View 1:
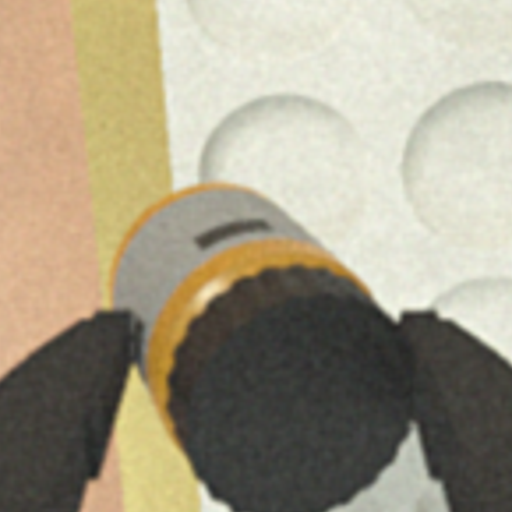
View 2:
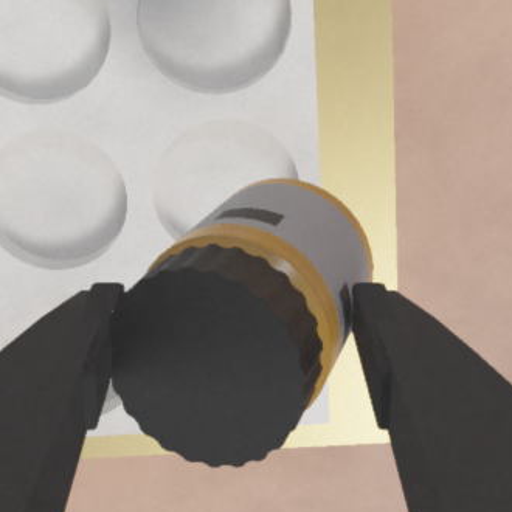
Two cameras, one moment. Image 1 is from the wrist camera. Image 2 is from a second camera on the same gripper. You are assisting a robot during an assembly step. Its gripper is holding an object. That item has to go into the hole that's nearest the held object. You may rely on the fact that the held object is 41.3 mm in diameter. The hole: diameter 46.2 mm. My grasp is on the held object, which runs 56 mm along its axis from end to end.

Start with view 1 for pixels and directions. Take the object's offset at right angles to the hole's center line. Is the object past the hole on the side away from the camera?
Yes
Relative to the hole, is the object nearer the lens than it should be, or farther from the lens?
Farther
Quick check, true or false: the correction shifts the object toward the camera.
True
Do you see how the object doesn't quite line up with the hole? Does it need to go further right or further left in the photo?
It needs to go further right.
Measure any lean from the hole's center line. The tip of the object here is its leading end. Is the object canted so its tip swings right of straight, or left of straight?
Left
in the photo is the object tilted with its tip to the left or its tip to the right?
left
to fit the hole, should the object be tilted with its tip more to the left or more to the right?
right
